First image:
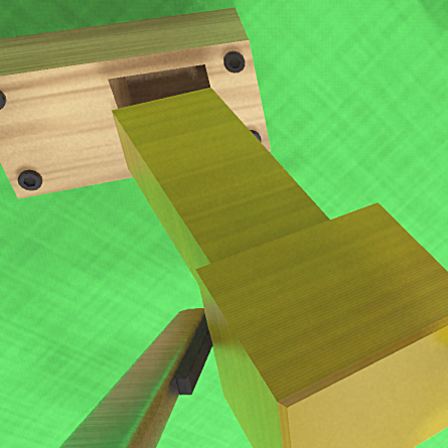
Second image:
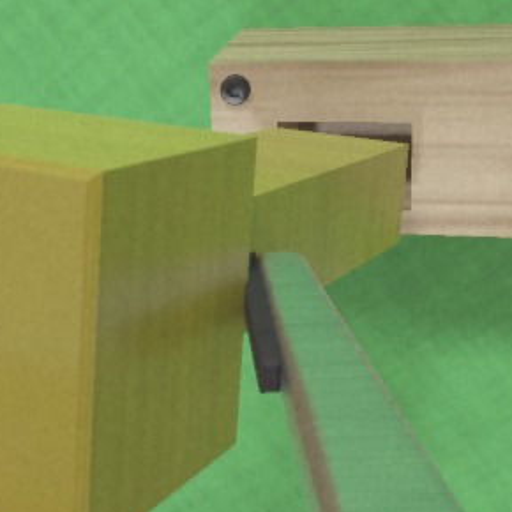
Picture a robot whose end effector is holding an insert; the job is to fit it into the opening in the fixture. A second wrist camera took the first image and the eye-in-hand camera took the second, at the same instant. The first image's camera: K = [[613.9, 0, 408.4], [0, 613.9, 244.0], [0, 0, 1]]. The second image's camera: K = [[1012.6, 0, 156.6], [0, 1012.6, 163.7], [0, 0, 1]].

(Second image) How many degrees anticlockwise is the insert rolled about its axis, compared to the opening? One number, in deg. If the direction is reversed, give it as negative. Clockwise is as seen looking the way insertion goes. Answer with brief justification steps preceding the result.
Across its tip, its midline runs from (331, 230) to (339, 135)
Matched to the opening, that would run from (334, 230) to (336, 135)
So it's rolled about 3° clockwise
Final answer: -3
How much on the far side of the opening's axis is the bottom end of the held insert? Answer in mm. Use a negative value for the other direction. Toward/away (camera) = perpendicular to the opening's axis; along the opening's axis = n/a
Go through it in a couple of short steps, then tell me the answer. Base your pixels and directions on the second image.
The second image: tip at (335, 183), opening at (343, 166)
The first image: tip at (169, 128), opening at (166, 102)
Let g be the gap along the axis, d the offset away from the second image's camera, and s the offset to the right in the second image
s ≈ -0.7 mm
In the second image it looks 3.6 mm out along the axis: 0.31 g + 0.95 d = 3.6
In the first image it looks 7.0 mm out along the axis: 0.35 g - 0.94 d - 0.03 s = 7.0
Solving: g = 16.1 mm, d = -1.4 mm
Final answer: -1.4
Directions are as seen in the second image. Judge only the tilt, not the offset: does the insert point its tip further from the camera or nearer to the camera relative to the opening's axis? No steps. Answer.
further
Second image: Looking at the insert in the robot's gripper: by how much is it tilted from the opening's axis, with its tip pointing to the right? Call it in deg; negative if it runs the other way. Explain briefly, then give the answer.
Tip at (335, 183)
50 mm back along its center line: (212, 228)
If it were straight, that would be at (304, 291)
The difference has a component of 106.3 px to the left
At about 6.85 px/mm, that's 106.3 / 6.85 = 15.5 mm
Its tail end leans asin(15.5 / 50) = 18° that way, so its tip points to the right
Final answer: 18
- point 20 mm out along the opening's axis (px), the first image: (167, 128)
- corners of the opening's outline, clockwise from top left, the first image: (107, 79), (205, 64), (219, 123), (128, 139)
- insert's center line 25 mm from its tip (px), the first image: (203, 173)
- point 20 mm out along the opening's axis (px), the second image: (335, 197)
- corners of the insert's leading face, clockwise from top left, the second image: (274, 127), (408, 144), (399, 242), (268, 219)
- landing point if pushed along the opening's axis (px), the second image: (342, 158)
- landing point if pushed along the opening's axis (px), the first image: (168, 107)
